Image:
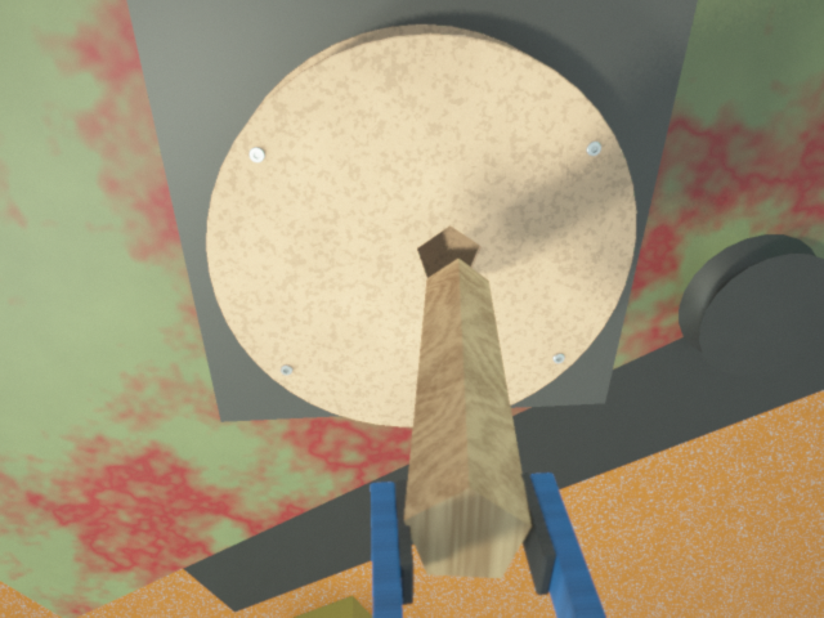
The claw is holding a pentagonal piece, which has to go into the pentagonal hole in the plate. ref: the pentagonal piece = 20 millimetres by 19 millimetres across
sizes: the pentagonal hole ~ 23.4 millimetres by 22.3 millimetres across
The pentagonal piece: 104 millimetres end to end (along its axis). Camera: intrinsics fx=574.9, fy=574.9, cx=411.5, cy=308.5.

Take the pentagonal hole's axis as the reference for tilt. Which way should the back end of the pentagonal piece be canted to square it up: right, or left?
It should be canted right.
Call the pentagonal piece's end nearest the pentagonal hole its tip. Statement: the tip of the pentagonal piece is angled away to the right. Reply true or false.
true
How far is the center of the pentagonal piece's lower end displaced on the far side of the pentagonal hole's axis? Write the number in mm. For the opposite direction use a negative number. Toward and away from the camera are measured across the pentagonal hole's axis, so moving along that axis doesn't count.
-1
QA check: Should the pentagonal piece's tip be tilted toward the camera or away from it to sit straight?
The tip should be tilted 8° toward the camera.
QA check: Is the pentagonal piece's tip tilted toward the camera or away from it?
The tip is tilted 8° away from the camera.
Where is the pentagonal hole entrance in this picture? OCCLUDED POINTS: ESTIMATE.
[448, 257]
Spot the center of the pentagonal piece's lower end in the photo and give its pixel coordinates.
[457, 289]
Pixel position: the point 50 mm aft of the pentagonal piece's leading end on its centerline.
[460, 368]
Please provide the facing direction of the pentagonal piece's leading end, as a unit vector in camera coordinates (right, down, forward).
[0.06, -0.42, 0.91]
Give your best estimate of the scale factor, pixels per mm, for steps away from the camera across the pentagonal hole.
2.5
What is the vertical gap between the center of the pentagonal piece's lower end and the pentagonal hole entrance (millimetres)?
25 mm
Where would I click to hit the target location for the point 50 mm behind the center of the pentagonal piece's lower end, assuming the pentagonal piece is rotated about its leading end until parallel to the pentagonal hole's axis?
[486, 386]
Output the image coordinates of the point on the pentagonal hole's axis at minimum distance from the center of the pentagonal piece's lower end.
[458, 290]
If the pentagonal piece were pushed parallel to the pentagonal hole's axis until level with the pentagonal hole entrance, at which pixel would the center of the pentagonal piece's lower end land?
[447, 255]
